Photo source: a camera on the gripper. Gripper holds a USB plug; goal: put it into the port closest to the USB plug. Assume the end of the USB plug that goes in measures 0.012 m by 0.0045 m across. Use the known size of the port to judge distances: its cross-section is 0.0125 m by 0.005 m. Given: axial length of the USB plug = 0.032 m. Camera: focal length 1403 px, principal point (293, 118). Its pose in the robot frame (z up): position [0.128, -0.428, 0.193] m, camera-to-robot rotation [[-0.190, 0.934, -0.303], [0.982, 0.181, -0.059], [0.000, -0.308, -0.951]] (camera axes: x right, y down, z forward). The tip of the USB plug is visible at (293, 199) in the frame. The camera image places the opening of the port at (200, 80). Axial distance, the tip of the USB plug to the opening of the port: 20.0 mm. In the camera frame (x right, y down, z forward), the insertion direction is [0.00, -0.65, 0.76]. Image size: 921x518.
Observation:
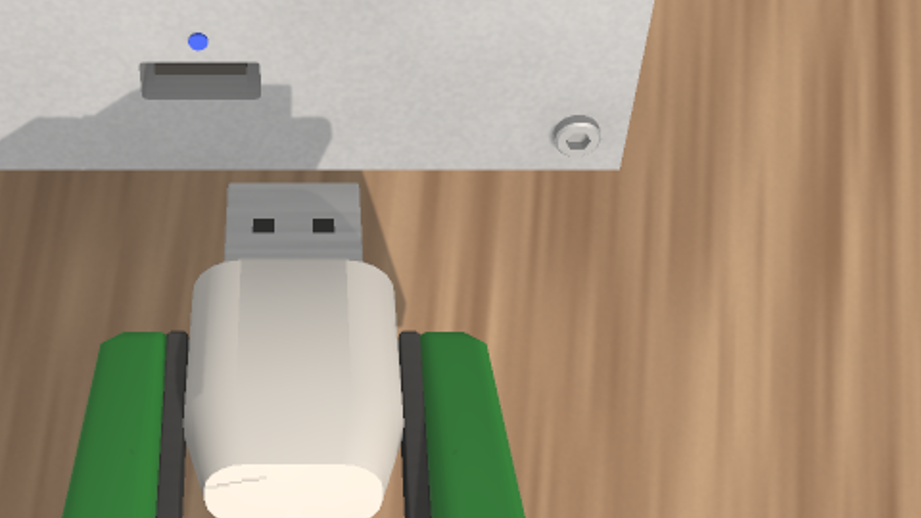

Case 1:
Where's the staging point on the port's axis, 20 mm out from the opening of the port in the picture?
(189, 216)
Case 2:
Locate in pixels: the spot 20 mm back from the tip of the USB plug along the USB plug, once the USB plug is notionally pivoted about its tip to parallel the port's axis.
(293, 369)
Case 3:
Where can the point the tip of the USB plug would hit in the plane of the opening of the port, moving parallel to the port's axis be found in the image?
(293, 64)
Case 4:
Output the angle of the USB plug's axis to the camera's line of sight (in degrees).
44.0
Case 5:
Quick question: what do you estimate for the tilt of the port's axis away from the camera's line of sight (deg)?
39.3
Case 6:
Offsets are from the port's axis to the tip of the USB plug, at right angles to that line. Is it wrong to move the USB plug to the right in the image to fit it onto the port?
Yes
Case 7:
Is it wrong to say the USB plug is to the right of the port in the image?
No
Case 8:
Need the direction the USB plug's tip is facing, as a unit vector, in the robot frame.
[-0.84, -0.16, -0.52]
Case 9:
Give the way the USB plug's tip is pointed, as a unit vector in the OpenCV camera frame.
[0.00, -0.65, 0.76]
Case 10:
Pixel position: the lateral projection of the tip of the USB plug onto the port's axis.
(189, 215)
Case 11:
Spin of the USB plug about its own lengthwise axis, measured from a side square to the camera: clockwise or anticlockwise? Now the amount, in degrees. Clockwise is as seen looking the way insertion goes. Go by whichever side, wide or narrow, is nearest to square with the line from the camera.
0.0°
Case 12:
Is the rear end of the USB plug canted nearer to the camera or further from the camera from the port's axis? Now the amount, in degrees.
0.0°
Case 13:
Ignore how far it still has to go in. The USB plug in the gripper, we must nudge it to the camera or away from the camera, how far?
Away from the camera, 2.7 mm.
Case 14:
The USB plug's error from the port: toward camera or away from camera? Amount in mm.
Toward camera, 2.7 mm.
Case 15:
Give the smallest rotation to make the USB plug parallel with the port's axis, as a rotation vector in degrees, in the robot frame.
[0, 0, 0]
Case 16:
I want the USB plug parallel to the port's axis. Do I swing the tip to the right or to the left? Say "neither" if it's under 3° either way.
neither
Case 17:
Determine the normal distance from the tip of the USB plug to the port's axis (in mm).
9.9
